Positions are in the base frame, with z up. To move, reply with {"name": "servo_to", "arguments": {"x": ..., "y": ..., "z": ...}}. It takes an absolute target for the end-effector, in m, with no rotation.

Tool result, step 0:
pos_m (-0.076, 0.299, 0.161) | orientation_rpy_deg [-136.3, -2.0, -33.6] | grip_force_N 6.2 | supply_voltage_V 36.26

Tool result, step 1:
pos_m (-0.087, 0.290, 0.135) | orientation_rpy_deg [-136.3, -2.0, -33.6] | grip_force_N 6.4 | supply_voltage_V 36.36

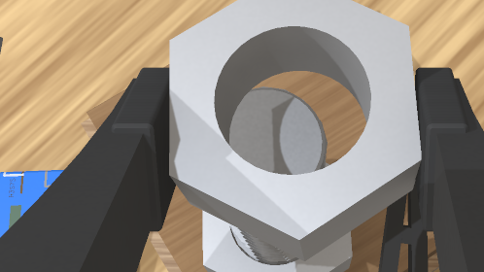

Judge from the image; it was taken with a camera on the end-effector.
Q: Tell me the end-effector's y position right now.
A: 0.290
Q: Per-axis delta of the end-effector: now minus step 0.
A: (-0.011, -0.009, -0.026)
